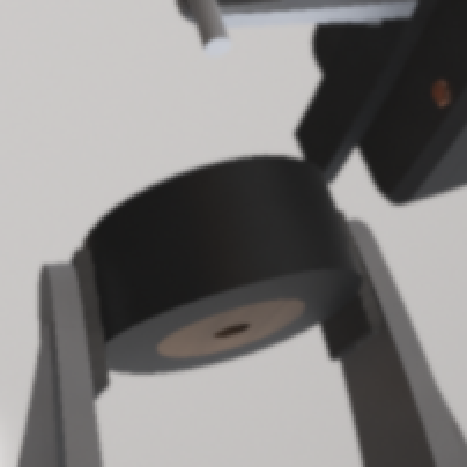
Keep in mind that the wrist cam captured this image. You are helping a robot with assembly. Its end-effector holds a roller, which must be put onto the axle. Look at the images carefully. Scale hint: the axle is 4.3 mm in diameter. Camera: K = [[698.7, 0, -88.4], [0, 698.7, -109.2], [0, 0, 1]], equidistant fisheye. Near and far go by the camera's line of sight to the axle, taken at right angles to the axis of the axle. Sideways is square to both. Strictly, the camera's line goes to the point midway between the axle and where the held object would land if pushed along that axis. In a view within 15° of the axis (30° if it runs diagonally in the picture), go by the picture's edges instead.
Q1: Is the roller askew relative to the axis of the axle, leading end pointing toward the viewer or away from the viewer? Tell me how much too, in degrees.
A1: toward, 2°
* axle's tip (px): (217, 47)
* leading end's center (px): (204, 222)
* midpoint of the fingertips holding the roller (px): (205, 251)
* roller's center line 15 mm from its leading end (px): (231, 327)
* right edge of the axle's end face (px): (230, 42)
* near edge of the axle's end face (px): (215, 38)
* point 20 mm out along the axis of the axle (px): (252, 154)
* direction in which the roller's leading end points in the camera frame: [0.01, -0.58, 0.82]
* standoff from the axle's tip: 27.7 mm
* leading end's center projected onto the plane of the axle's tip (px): (167, 64)
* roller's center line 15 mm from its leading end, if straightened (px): (225, 327)
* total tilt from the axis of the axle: 3°
